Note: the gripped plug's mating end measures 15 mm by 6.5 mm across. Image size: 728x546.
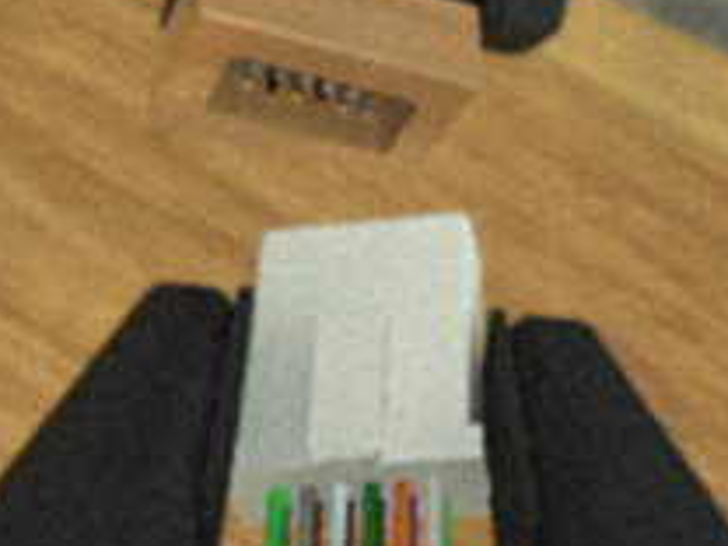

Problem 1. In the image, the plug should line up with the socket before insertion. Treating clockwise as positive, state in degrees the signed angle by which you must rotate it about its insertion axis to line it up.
+33°
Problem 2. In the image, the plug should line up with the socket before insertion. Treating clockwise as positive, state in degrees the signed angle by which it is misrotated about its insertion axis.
-33°
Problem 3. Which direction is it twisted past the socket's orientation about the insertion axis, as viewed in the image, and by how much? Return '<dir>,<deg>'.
counterclockwise,33
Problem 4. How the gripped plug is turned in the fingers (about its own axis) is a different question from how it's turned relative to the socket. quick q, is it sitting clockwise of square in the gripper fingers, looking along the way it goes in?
no
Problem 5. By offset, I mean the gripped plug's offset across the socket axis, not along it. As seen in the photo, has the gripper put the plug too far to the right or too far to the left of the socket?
It has put it too far to the right.
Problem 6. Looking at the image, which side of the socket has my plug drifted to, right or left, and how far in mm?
Right, 4.7 mm
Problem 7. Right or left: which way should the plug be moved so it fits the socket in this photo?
left
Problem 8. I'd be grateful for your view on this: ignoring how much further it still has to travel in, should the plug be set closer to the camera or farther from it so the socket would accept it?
closer
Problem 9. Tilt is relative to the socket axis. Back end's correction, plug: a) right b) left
a
